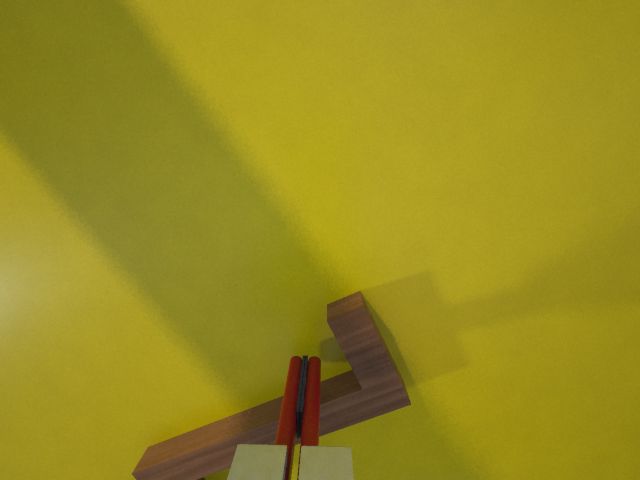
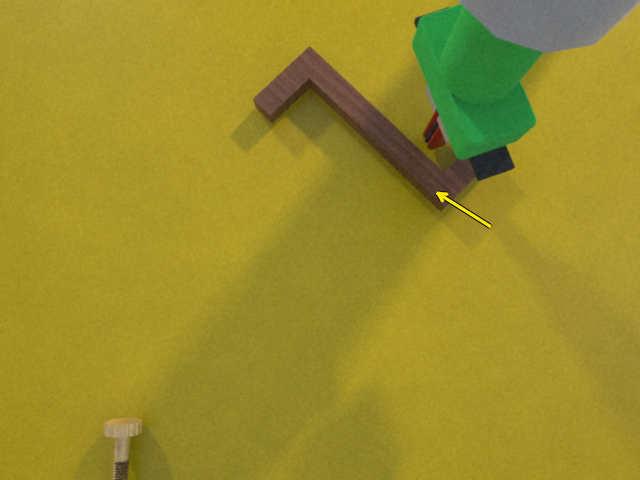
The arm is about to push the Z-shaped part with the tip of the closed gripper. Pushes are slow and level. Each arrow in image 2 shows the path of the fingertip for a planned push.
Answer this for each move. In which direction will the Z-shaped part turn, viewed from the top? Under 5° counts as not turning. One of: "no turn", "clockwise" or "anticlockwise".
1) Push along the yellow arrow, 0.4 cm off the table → no turn
